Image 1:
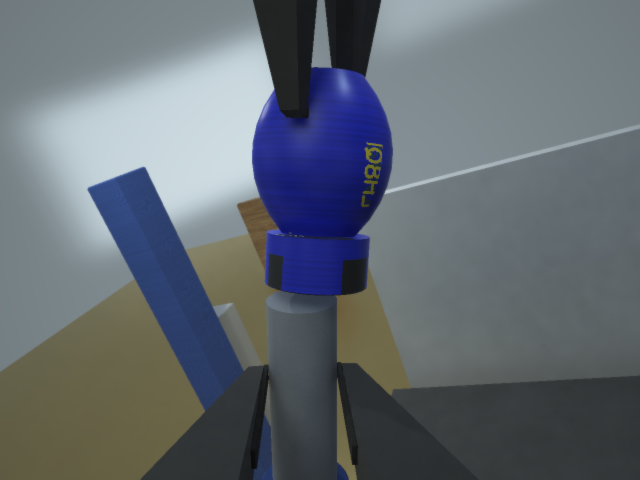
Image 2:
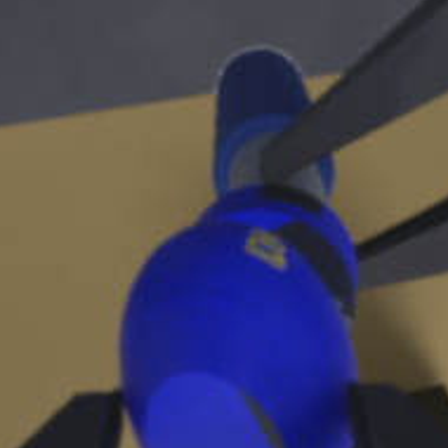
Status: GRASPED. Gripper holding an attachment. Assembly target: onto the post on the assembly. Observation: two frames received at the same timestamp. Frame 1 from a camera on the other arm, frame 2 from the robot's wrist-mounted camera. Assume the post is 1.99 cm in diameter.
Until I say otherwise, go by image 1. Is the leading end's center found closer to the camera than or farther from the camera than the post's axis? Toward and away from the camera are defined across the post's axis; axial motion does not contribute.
farther
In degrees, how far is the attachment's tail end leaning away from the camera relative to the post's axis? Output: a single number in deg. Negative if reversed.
7.4
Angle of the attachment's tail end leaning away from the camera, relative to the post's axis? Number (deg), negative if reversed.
7.4
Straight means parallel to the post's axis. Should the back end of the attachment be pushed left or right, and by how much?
Left, 3.7°
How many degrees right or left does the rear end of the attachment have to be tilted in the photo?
3.7° left.
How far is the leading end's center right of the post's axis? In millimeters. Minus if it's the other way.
4.0
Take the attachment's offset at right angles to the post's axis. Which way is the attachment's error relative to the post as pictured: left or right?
Right
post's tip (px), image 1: (301, 299)
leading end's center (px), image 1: (315, 284)
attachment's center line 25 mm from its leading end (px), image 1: (320, 195)
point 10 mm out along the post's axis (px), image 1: (301, 265)
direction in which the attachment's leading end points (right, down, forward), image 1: [-0.05, 0.99, 0.10]
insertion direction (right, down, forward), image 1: [0.01, 0.97, 0.23]
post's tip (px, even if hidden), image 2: (289, 273)
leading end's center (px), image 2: (270, 266)
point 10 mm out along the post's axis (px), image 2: (293, 296)
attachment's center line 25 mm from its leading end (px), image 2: (251, 330)
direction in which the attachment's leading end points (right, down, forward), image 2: [0.09, -0.20, 0.98]
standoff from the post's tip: 3.9 mm
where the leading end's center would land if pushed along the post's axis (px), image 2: (269, 258)
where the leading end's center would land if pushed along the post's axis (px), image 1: (315, 297)
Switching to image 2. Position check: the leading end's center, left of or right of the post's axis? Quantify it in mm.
3.0 mm left
